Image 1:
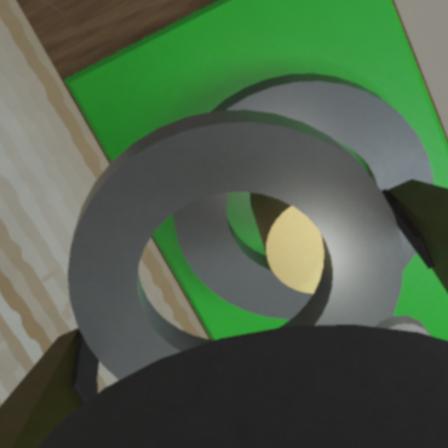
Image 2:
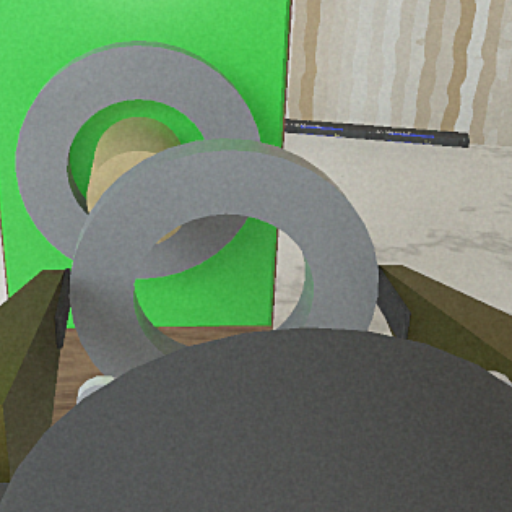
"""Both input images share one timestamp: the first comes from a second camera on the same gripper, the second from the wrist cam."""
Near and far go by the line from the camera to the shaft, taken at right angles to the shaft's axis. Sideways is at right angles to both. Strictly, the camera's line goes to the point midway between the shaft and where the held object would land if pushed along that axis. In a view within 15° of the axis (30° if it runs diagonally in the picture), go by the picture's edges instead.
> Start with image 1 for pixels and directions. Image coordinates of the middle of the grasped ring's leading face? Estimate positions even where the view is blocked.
(230, 261)
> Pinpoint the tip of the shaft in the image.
(320, 246)
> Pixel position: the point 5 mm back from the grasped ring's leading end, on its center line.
(233, 276)
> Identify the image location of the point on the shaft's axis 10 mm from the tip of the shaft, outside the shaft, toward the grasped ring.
(333, 272)
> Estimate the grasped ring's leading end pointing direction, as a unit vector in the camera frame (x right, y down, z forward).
[0.01, -0.36, 0.93]
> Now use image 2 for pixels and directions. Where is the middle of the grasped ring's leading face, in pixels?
(219, 277)
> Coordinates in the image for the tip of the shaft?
(138, 200)
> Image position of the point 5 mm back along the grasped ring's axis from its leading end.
(222, 291)
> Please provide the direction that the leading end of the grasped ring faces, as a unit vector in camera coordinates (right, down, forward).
[0.01, -0.36, 0.93]
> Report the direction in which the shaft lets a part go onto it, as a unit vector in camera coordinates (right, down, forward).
[0.01, -0.36, 0.93]
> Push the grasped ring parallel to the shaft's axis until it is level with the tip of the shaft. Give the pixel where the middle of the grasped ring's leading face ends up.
(213, 249)
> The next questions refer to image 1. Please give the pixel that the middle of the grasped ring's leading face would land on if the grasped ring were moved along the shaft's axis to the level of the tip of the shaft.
(224, 231)
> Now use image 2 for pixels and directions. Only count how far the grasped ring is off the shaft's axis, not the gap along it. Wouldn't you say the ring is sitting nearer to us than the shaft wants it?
No
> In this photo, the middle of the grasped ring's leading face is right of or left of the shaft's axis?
Right
